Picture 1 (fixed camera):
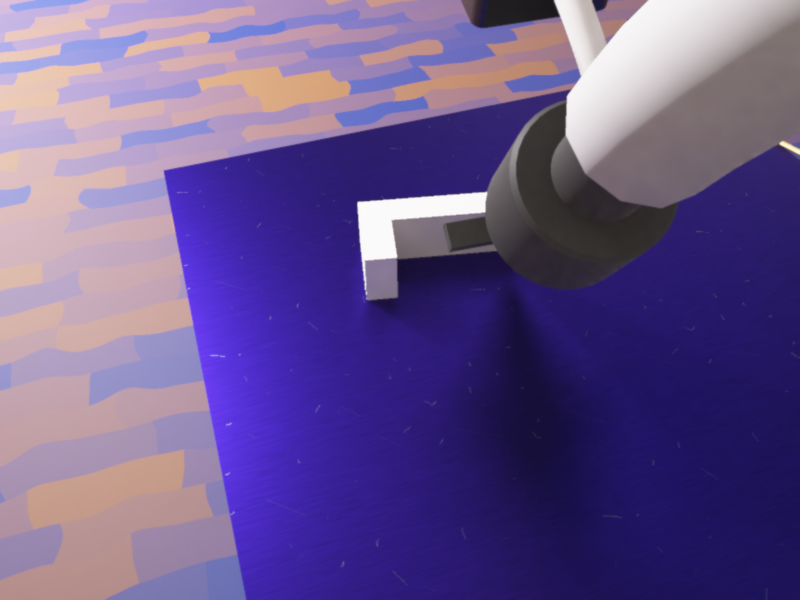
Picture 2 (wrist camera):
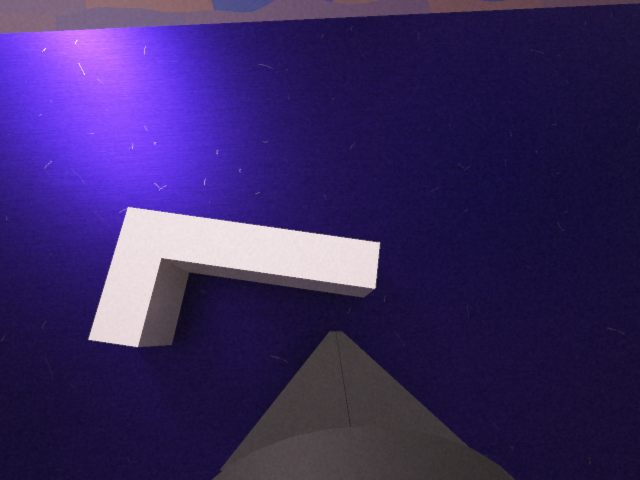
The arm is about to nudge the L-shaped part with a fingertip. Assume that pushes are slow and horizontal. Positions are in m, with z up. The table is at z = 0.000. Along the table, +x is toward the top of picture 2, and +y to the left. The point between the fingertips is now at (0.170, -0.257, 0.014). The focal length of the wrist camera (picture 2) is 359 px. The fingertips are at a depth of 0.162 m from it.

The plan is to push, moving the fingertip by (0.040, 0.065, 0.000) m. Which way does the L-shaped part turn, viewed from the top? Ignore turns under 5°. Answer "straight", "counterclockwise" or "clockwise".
straight

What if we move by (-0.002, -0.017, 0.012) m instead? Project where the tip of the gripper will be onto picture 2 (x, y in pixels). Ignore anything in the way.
(377, 352)

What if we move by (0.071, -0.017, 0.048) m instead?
(387, 153)

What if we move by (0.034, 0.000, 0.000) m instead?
(334, 273)
